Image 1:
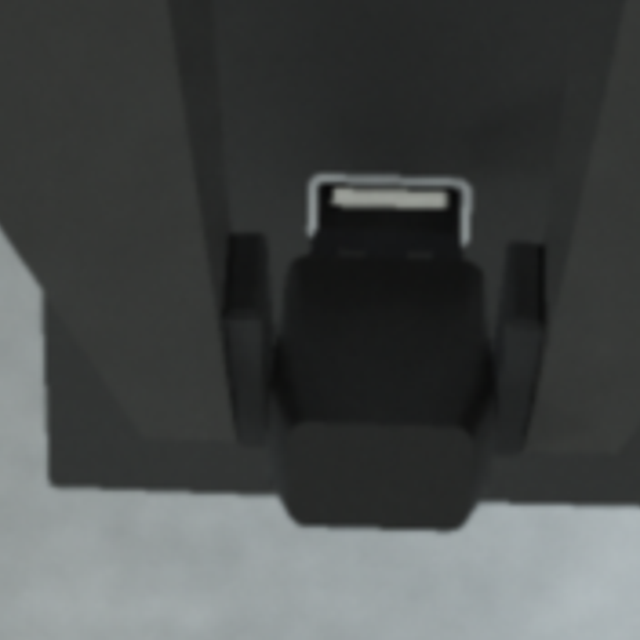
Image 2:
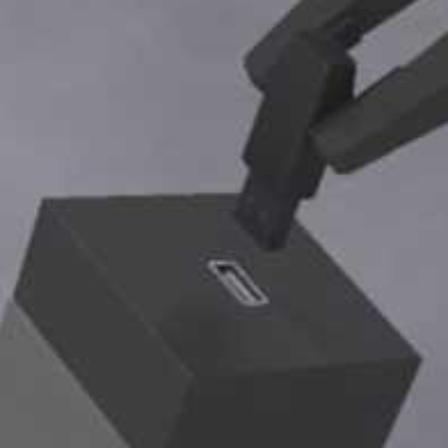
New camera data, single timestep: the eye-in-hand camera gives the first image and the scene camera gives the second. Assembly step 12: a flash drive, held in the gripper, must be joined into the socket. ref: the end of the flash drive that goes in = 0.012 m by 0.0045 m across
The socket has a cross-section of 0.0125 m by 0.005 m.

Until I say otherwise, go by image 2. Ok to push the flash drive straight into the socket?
Yes. It's lined up and straight, so slide it straight in.
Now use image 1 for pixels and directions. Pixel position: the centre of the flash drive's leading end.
[386, 256]
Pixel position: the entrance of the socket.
[389, 211]
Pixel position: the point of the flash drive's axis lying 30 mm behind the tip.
[381, 414]
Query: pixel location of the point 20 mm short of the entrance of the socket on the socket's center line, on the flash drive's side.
[386, 298]
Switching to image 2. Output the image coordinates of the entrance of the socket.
[238, 283]
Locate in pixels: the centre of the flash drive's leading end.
[256, 233]
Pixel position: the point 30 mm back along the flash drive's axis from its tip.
[309, 93]
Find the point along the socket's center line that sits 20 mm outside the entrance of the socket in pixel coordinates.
[271, 194]
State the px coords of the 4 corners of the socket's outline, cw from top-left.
[211, 264], [232, 263], [265, 301], [244, 302]
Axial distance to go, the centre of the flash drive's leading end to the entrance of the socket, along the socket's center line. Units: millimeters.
11 mm
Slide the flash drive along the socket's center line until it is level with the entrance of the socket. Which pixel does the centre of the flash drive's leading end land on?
[238, 282]
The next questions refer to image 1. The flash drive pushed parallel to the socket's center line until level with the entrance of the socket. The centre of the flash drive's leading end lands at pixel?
[388, 210]
